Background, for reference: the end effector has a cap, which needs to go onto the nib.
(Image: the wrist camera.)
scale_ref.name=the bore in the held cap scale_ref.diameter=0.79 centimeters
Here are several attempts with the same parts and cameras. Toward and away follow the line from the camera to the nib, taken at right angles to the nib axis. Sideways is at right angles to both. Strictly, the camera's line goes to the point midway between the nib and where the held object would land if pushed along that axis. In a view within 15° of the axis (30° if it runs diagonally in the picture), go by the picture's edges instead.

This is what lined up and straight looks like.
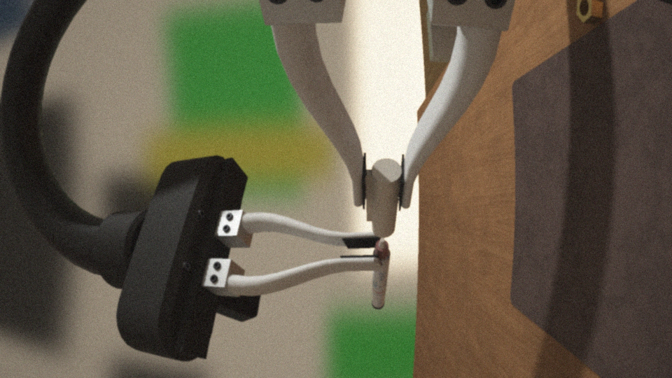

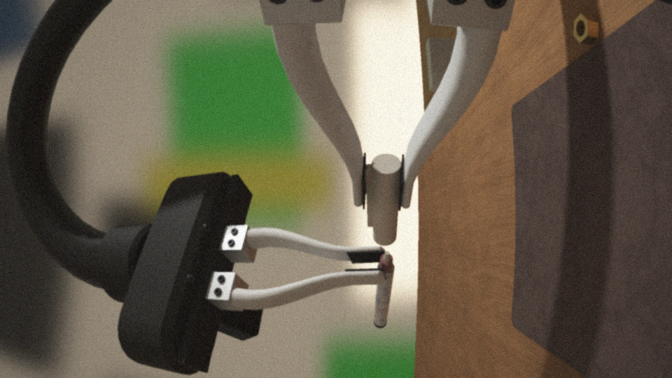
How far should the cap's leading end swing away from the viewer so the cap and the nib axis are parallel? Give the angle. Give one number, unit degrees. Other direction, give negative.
5.5

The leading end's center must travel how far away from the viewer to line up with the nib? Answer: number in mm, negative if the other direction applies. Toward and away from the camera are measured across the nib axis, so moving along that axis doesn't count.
1.7
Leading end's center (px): (384, 236)
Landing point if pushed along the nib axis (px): (383, 255)

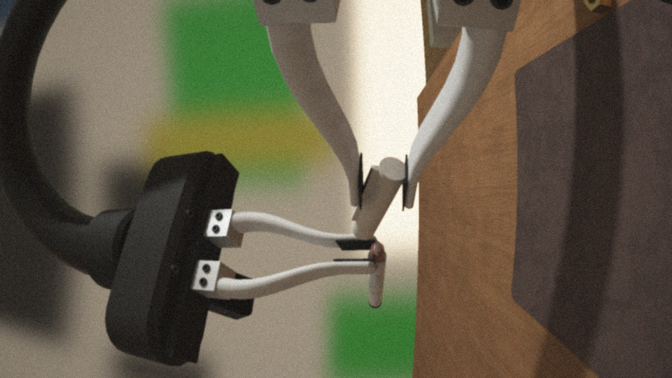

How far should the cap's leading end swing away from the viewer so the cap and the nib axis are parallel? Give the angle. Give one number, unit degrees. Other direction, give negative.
5.9

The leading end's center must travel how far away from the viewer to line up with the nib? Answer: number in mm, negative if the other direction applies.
-4.5
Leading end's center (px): (363, 229)
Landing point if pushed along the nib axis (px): (363, 234)

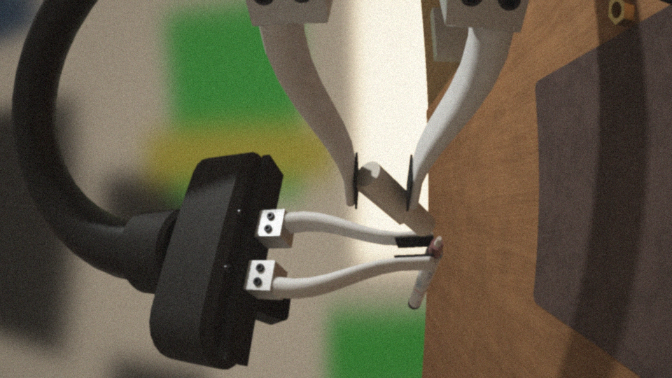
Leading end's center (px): (425, 225)
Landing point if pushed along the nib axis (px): (421, 238)

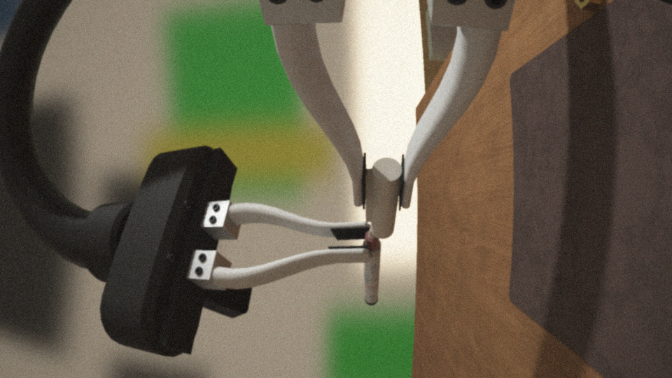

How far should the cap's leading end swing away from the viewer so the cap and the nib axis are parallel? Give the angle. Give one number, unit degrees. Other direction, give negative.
1.3

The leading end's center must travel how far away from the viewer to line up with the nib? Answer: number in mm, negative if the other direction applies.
0.8
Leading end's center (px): (382, 228)
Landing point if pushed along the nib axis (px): (382, 231)
